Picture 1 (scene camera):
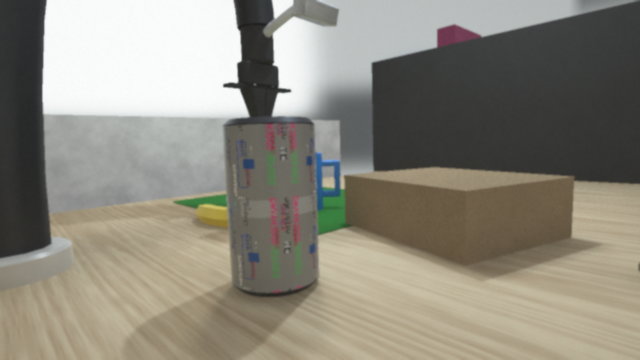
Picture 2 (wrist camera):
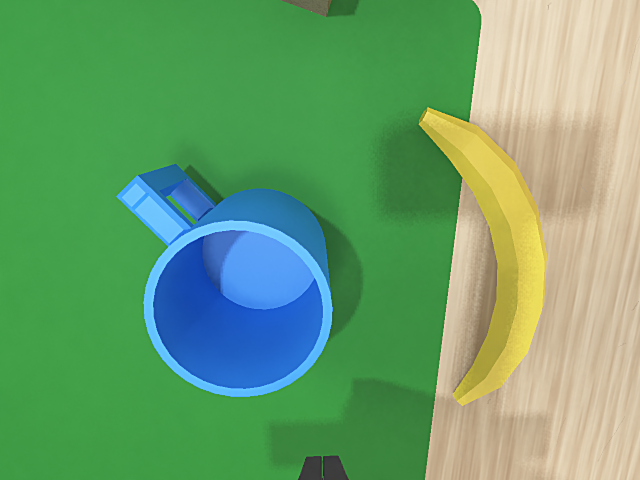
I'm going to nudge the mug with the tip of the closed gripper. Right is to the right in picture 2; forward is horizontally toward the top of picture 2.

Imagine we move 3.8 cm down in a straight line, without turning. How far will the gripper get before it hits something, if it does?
All the way
